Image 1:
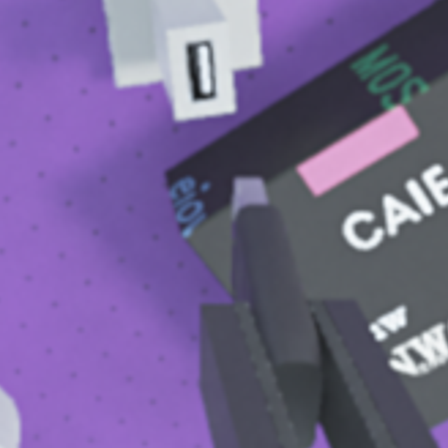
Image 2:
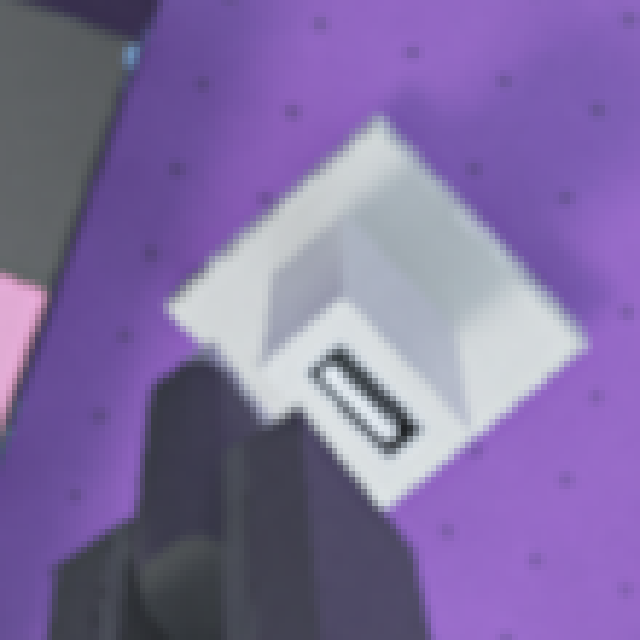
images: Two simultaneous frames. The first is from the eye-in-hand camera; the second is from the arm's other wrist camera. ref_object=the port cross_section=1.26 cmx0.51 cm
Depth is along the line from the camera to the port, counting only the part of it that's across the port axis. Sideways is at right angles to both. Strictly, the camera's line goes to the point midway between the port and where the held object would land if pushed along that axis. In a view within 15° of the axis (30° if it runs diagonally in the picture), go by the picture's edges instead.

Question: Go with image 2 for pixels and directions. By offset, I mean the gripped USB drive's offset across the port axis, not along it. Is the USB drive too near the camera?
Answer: Yes

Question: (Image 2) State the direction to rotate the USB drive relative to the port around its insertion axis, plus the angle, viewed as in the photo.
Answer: counterclockwise, 7°

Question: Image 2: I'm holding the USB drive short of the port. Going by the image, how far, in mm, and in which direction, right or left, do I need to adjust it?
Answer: 12.4 mm, right
